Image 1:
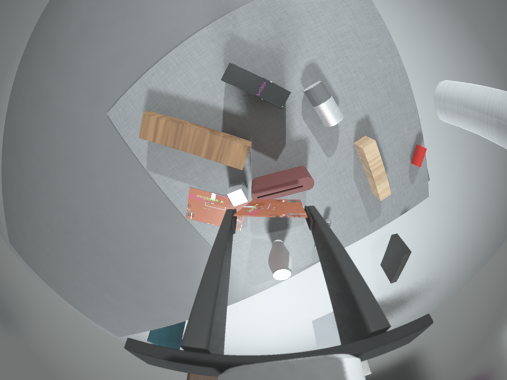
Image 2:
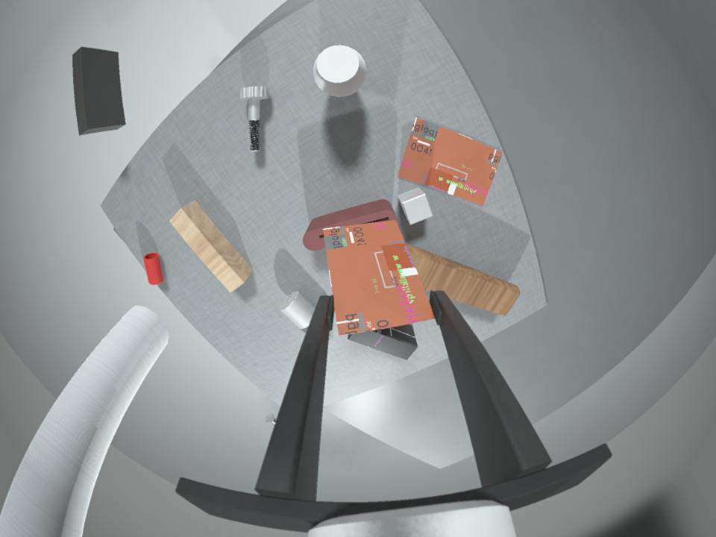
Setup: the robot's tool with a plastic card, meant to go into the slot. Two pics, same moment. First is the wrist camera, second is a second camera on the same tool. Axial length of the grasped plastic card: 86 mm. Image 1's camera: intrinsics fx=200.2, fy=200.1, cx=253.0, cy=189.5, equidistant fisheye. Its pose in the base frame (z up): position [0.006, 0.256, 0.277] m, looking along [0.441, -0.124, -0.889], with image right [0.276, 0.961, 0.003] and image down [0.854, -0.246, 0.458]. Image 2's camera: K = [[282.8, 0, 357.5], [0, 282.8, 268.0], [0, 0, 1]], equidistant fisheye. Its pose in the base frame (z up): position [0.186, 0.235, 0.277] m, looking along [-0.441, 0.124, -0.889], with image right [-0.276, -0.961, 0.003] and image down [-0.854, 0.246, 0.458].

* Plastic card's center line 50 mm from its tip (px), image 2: [374, 276]
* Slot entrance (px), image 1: [280, 192]
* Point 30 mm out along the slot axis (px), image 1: [283, 205]
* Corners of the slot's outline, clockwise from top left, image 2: [318, 235], [388, 216], [389, 219], [319, 238]
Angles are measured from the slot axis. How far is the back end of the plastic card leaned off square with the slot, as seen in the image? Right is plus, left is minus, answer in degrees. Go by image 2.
10°
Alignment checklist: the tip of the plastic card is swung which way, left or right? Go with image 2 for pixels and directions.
left
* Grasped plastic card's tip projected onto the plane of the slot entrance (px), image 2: [359, 221]
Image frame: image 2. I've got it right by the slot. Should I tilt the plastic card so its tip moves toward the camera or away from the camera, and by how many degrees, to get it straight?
Tip away from the camera, 22°
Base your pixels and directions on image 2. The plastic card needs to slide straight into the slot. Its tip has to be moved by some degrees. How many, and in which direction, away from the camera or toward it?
22 degrees, away from the camera.
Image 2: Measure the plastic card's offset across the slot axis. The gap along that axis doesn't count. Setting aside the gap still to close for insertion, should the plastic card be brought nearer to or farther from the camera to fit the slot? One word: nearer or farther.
farther
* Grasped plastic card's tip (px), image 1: [276, 199]
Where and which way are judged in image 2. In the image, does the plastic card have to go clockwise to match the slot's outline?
No.
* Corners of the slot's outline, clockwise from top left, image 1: [256, 196], [302, 185], [303, 187], [257, 198]
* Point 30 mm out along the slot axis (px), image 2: [353, 242]
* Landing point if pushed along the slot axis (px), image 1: [275, 196]
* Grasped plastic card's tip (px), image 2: [359, 224]
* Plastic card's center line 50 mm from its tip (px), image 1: [273, 207]
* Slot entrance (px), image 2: [353, 227]
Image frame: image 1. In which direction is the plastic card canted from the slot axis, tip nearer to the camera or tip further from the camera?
Further
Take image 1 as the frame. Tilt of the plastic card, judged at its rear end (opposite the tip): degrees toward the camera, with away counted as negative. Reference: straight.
23°
